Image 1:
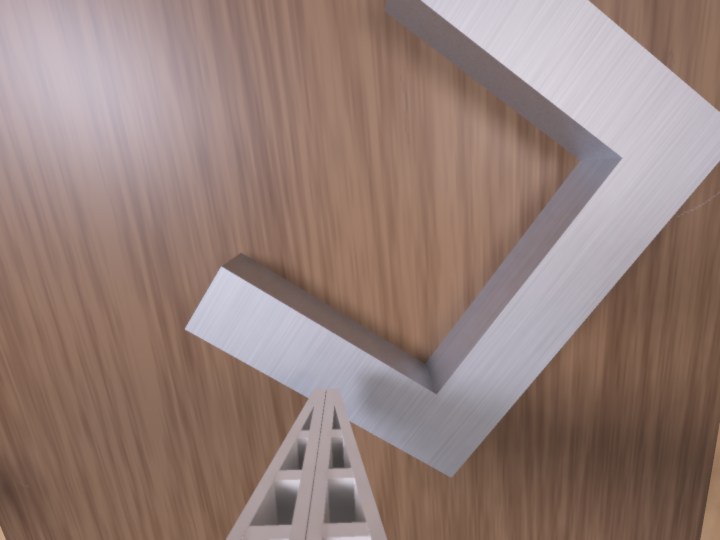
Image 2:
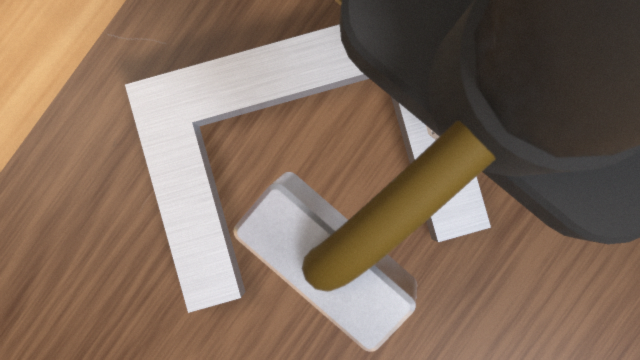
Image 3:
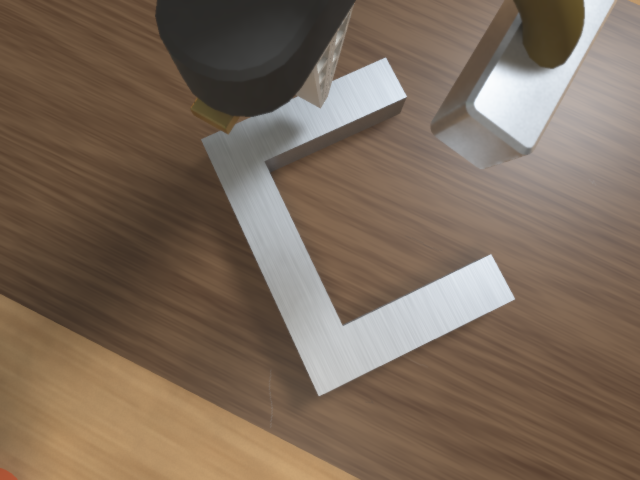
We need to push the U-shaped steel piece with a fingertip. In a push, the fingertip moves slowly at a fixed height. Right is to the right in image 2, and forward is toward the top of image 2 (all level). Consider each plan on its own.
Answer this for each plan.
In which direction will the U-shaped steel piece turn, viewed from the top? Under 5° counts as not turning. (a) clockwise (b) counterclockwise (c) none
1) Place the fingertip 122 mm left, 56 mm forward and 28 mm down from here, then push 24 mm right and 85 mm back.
b
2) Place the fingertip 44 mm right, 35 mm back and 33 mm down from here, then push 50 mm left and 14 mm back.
a
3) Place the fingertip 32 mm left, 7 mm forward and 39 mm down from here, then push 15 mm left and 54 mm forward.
b
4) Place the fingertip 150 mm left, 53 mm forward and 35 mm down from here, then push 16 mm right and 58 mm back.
b
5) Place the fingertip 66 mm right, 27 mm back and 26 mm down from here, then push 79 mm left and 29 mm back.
a
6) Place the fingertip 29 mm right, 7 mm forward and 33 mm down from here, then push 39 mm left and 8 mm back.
c
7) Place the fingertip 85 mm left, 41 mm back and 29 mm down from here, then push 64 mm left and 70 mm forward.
a
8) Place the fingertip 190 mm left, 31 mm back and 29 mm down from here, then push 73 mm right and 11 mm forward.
c
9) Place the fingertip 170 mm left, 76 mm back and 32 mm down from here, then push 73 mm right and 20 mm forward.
b
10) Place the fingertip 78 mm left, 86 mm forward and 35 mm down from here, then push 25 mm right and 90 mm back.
a
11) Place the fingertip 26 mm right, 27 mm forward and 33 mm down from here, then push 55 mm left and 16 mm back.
c
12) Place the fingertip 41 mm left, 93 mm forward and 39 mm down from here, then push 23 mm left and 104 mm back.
a
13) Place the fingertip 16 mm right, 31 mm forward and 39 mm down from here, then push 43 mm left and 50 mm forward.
b
